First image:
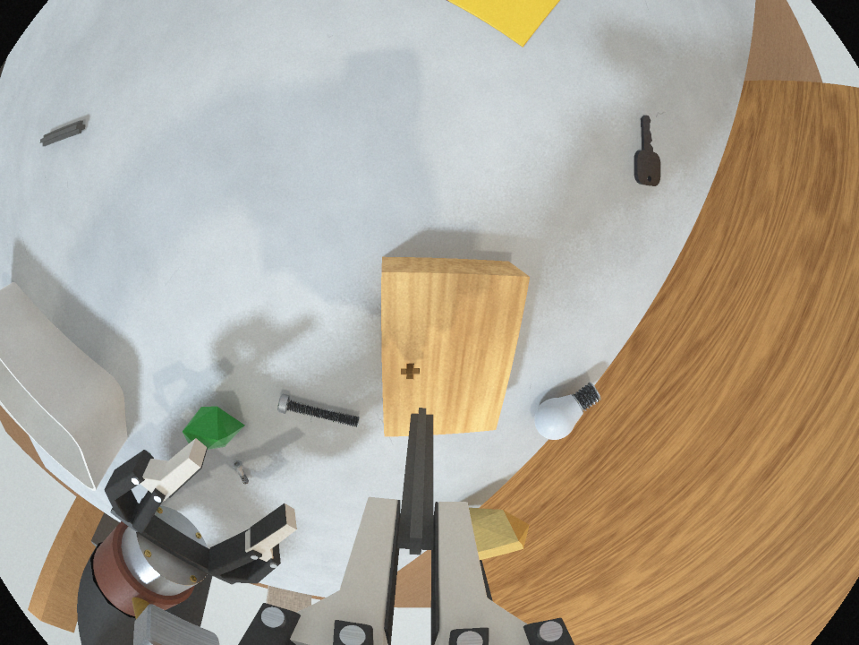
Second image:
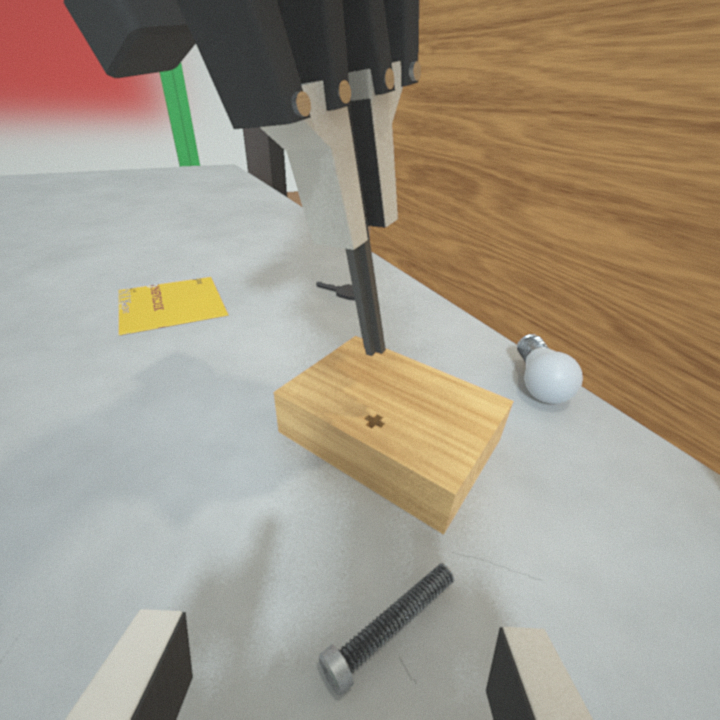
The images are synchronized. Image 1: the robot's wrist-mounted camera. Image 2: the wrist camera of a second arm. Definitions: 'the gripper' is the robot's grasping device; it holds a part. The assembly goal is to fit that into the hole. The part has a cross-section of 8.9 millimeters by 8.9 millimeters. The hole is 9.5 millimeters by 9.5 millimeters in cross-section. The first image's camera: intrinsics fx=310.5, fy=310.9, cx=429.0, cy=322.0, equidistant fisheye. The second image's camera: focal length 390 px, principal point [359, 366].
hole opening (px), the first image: [410, 371]
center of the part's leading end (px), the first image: [422, 416]
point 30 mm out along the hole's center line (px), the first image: [416, 411]
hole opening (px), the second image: [374, 420]
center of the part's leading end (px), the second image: [374, 349]
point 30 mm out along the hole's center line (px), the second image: [378, 368]
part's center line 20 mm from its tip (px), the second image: [367, 307]
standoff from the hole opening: 37.1 mm
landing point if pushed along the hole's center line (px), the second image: [370, 415]
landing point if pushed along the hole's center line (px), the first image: [413, 365]
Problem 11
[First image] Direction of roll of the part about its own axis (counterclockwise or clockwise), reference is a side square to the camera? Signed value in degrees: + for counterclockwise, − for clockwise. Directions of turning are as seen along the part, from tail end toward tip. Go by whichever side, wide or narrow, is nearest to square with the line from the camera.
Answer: 0
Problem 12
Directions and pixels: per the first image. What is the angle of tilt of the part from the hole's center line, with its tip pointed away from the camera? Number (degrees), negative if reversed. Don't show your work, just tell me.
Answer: +9
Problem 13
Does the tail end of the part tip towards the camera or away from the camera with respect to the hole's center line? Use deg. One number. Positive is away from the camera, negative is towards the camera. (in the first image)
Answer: -9
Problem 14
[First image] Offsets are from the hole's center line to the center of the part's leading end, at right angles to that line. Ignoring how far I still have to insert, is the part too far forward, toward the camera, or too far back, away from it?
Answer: It's too far forward.
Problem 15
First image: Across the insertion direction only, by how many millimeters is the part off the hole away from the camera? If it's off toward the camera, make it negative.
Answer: -3.2 mm
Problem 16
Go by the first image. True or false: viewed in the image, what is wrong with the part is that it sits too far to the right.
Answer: True
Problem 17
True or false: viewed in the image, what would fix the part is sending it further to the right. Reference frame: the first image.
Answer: False
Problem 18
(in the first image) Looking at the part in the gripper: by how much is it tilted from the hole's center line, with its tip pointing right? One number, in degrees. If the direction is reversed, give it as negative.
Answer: +7
